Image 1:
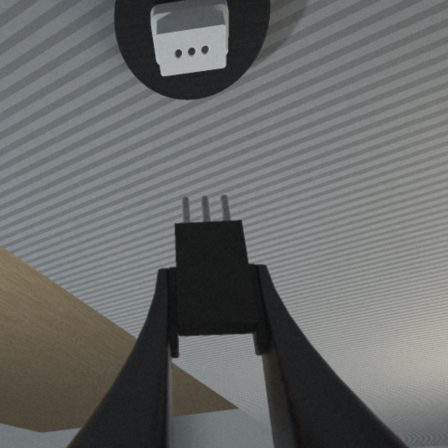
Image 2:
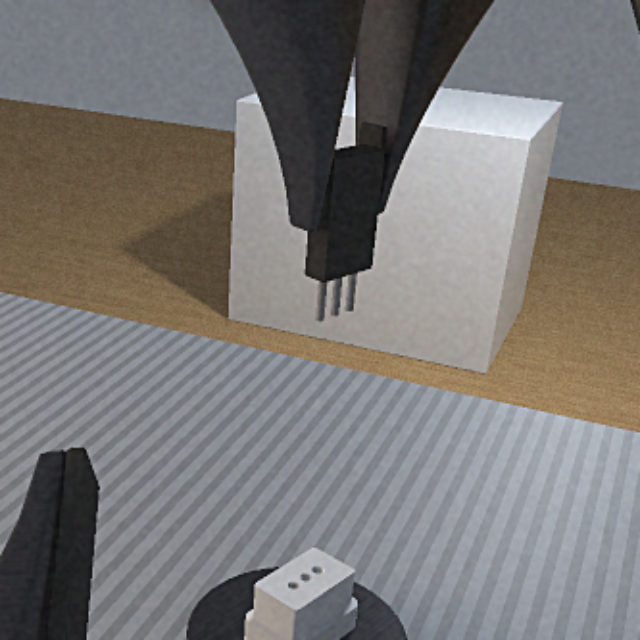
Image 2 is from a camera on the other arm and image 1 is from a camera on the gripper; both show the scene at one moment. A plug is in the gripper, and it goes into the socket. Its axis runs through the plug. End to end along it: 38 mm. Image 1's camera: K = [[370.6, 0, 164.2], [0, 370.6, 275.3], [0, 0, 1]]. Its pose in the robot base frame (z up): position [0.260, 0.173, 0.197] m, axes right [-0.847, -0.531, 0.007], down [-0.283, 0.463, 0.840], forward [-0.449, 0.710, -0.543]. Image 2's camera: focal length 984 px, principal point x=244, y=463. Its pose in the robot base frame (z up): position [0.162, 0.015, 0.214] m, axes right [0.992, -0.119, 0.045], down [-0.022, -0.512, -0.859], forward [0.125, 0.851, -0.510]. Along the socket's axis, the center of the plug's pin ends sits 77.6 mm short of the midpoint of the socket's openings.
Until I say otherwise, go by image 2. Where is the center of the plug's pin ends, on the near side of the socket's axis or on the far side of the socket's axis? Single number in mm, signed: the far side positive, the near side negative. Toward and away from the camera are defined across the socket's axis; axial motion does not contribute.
-0.4

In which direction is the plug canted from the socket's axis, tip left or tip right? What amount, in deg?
0 deg

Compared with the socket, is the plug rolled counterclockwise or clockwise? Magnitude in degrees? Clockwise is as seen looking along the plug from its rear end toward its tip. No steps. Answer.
clockwise, 4 deg
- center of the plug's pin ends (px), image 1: x=204, y=198
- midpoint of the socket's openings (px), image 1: x=191, y=51
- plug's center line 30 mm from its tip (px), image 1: x=213, y=297
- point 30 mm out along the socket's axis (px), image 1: x=196, y=97
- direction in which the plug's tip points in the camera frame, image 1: [-0.01, -0.84, 0.54]
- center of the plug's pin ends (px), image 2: x=334, y=314
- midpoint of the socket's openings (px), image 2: x=305, y=577
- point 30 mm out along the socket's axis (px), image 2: x=314, y=485
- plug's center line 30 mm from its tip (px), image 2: x=346, y=186
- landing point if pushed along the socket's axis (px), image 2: x=308, y=578
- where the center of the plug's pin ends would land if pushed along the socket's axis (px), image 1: x=191, y=49

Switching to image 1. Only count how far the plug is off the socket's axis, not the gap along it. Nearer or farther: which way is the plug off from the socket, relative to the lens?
Nearer
